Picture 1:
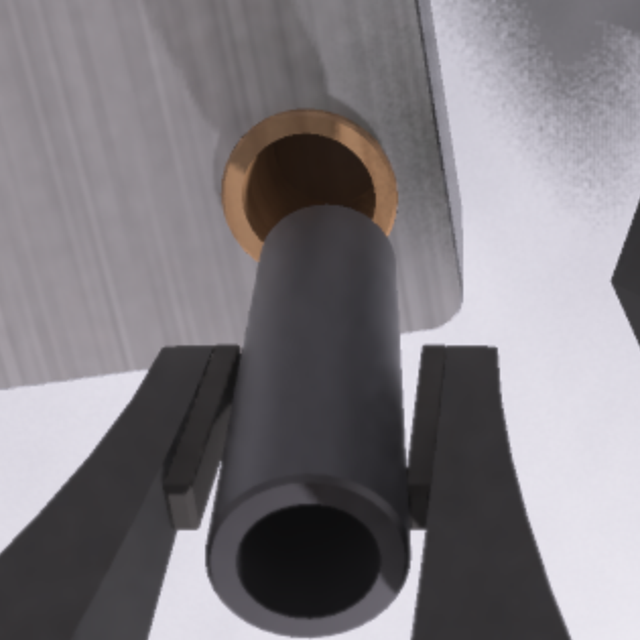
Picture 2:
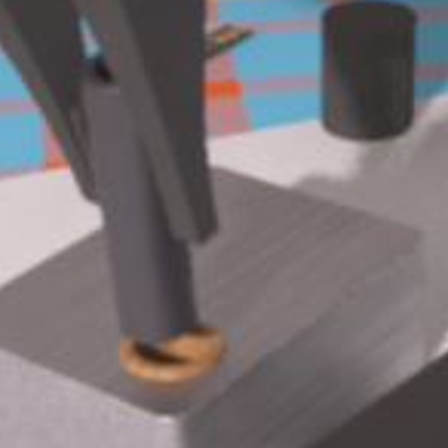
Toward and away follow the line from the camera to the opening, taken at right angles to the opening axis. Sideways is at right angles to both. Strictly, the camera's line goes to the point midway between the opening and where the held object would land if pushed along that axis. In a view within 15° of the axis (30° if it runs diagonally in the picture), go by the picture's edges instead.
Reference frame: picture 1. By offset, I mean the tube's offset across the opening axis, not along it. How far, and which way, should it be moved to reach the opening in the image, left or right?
4.3 mm left
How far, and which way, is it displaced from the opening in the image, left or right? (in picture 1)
4.3 mm right
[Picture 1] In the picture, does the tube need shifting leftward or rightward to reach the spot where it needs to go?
It needs shifting leftward.
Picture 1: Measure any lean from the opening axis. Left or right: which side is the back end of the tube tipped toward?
Right
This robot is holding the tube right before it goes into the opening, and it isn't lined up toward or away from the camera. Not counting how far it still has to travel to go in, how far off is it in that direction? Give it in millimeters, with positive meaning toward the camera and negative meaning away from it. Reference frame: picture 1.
-3.7 mm
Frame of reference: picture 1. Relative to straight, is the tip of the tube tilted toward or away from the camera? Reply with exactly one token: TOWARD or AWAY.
TOWARD
